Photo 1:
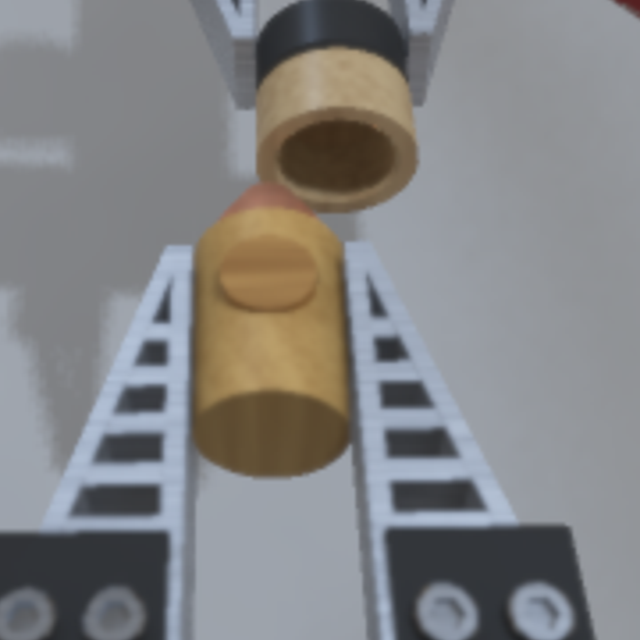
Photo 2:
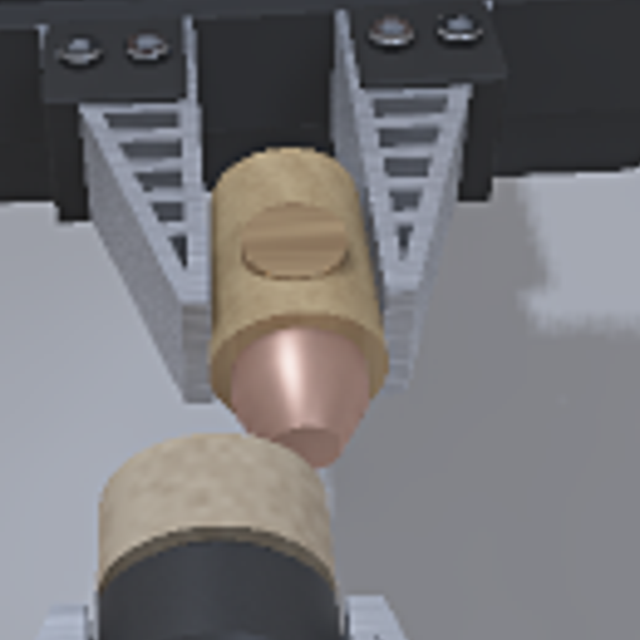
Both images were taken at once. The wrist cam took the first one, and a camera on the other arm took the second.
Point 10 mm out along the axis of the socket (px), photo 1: [340, 221]
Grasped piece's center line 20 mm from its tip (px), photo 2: [292, 300]
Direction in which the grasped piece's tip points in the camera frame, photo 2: [0.01, 0.79, -0.61]
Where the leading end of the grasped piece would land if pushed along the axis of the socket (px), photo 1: [267, 161]
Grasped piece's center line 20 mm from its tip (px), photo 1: [269, 325]
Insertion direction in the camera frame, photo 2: [0.00, 0.73, -0.68]
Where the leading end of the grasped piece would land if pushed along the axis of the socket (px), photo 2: [310, 504]
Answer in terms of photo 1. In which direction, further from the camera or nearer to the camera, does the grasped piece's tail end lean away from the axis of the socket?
Nearer
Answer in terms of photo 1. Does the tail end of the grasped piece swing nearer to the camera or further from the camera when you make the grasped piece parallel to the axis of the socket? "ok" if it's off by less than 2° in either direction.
Further
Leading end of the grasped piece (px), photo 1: [268, 202]
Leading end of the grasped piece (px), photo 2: [305, 449]
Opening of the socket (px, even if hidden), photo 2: [213, 510]
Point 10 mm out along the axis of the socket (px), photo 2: [210, 435]
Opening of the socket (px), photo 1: [336, 163]
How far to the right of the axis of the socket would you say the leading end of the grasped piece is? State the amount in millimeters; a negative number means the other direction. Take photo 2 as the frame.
9.3
